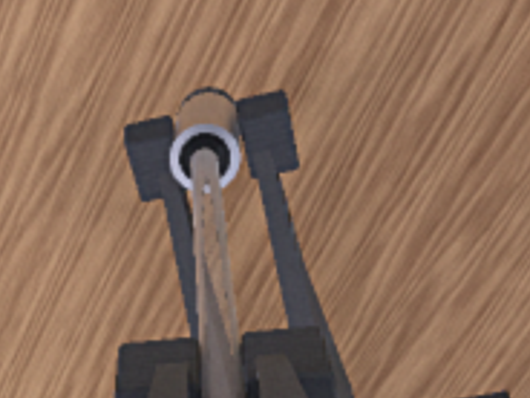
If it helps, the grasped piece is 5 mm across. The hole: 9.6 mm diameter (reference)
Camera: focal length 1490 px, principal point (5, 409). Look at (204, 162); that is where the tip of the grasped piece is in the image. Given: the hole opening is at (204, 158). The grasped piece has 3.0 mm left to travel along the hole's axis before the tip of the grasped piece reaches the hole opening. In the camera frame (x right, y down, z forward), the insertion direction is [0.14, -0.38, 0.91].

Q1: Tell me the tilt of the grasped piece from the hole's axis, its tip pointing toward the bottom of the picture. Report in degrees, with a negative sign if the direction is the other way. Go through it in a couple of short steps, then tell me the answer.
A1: Tip at (204, 162)
50 mm back along its center line: (211, 242)
If it were straight, that would be at (197, 236)
The difference has a component of 5.1 px toward the bottom of the picture
At about 6.36 px/mm, that's 5.1 / 6.36 = 0.8 mm
Its tail end leans asin(0.8 / 50) = 1° that way, so its tip points toward the top of the picture
=> -1
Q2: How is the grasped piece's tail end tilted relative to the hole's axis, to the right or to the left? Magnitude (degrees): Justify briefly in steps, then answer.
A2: Tip at (204, 162)
50 mm back along its center line: (211, 242)
If it were straight, that would be at (197, 236)
The difference has a component of 13.8 px to the right
At about 6.61 px/mm, that's 13.8 / 6.61 = 2.1 mm
Its tail end leans asin(2.1 / 50) = 2° that way, so its tip points to the left
=> Right, 2 deg
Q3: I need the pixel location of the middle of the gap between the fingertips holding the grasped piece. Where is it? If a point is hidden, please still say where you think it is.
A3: (221, 360)
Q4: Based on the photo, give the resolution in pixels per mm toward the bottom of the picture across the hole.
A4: 5.4
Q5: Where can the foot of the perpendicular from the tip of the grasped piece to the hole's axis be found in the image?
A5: (204, 162)
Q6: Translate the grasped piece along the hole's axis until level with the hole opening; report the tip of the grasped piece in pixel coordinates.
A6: (204, 158)
